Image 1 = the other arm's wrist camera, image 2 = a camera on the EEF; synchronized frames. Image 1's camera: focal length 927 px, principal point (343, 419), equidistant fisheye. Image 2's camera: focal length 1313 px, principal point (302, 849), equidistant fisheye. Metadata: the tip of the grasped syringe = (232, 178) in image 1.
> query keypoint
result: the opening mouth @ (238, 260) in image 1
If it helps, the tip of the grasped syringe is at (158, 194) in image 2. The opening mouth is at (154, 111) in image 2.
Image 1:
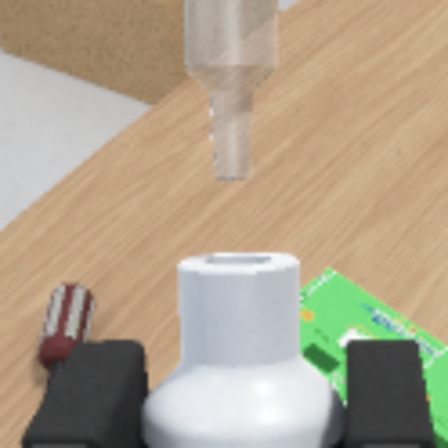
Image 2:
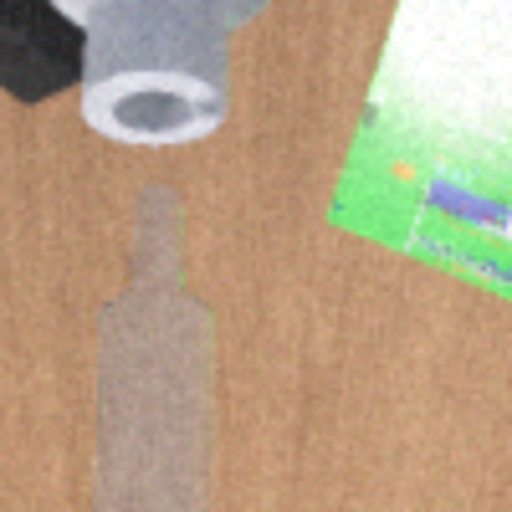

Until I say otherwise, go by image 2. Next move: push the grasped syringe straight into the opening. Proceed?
Yes. It's lined up and straight, so push it straight in.
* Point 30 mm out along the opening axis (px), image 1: (235, 33)
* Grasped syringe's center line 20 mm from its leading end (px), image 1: (230, 28)
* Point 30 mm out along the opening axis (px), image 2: (146, 354)
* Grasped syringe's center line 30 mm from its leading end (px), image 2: (153, 451)
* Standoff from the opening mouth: 10.8 mm
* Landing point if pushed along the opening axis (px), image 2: (161, 111)
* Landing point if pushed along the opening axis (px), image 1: (234, 259)
